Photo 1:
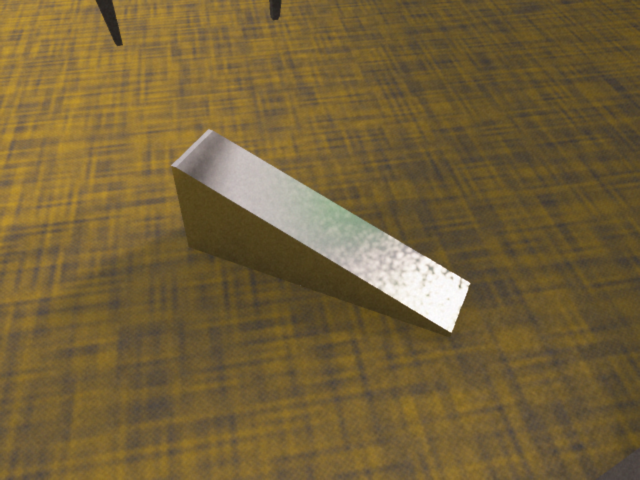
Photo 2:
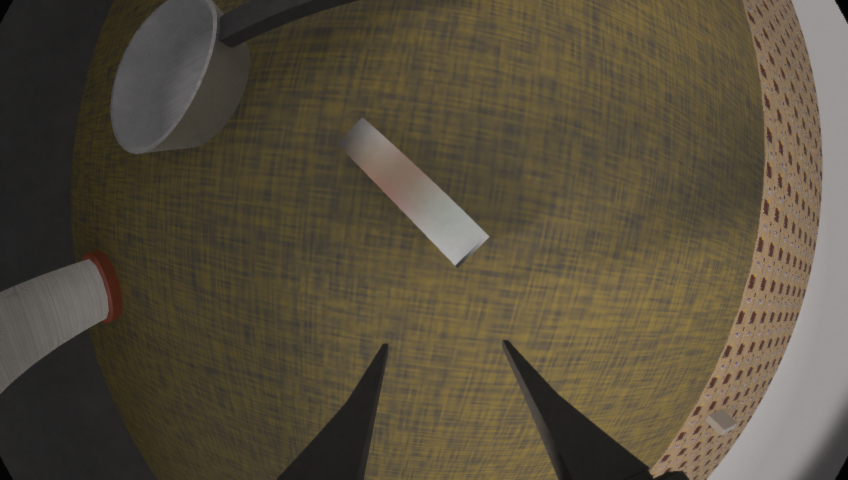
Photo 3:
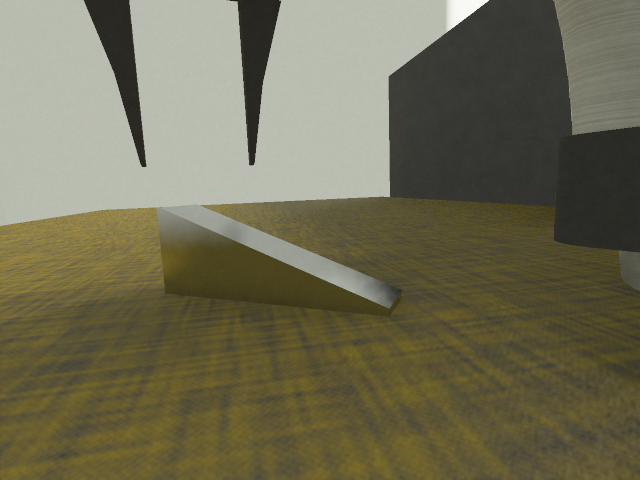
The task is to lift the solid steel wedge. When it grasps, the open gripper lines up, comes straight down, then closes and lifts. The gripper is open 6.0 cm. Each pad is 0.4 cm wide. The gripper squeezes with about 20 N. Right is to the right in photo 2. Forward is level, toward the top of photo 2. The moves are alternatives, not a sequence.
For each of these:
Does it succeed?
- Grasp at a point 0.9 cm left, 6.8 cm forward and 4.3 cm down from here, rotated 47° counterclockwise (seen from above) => Yes
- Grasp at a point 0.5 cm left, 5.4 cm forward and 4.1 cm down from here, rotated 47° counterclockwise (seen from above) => Yes
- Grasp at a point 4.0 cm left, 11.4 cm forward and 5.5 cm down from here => No
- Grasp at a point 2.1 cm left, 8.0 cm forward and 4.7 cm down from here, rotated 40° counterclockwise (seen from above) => Yes
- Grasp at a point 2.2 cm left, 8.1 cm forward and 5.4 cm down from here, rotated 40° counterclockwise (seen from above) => Yes
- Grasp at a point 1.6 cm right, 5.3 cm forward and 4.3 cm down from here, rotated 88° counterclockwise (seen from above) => No
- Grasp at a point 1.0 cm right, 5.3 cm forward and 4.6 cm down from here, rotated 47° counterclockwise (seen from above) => Yes
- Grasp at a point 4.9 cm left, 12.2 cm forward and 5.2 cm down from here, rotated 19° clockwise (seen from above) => No
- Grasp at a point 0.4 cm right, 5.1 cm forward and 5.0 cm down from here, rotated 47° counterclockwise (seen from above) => Yes
